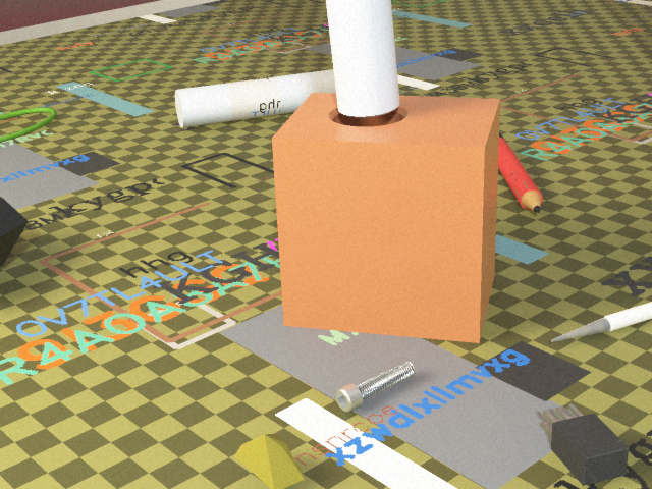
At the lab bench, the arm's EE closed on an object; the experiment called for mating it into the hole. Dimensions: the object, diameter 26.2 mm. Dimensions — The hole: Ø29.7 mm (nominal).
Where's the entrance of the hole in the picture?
(367, 114)
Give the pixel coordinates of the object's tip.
(369, 108)
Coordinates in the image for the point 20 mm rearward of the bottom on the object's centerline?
(364, 62)
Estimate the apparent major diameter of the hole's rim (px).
70
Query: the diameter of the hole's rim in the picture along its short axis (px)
21
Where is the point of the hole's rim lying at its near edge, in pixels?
(368, 125)
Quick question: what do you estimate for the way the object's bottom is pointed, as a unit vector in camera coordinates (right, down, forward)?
[0.11, 0.90, 0.43]
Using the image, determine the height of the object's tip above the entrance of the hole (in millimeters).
2.1
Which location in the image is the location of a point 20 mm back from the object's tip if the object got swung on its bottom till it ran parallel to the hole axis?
(368, 62)
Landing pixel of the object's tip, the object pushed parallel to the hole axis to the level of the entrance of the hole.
(369, 113)
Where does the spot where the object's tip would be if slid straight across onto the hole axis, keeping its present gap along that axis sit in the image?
(367, 109)
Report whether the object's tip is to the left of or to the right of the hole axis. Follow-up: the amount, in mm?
0.5 mm right
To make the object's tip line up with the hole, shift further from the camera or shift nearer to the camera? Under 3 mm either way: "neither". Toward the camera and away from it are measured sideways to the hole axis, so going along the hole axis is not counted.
neither
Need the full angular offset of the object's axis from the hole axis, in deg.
4
